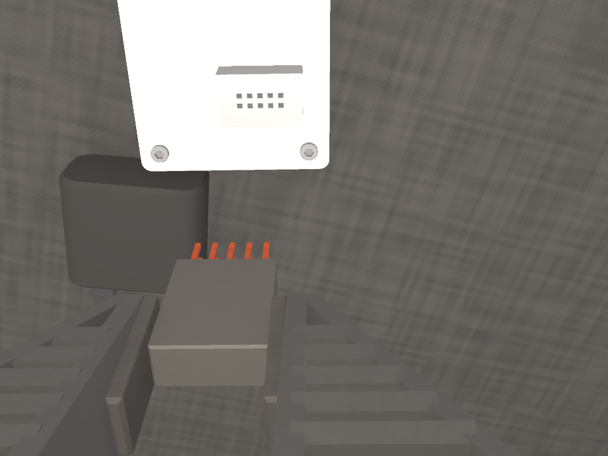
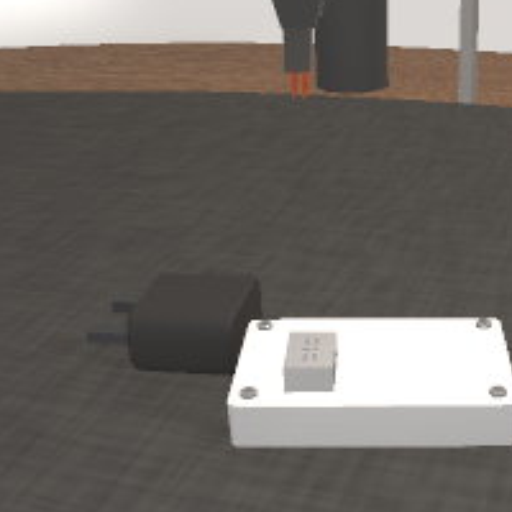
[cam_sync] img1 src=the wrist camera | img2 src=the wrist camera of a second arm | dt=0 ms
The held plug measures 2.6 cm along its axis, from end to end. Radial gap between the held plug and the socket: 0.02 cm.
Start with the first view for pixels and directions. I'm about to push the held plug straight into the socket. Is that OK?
Yes. It's lined up and straight, so guide it straight in.
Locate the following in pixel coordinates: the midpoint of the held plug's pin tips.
(233, 252)
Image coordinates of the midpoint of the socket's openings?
(260, 101)
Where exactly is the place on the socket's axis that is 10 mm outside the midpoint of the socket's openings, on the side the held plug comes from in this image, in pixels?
(257, 114)
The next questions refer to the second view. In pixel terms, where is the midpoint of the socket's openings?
(310, 348)
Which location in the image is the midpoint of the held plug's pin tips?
(300, 93)
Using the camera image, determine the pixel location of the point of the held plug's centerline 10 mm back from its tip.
(299, 53)
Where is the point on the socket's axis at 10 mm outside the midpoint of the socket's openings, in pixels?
(309, 316)
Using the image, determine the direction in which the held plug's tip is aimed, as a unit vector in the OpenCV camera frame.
[0.00, 0.89, 0.46]
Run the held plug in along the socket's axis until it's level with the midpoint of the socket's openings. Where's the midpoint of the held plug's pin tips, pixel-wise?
(311, 348)
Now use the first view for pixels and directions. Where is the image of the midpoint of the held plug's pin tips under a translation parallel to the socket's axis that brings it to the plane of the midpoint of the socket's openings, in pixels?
(260, 100)
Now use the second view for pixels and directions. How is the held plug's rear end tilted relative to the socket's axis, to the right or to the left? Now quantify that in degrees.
right, 1°
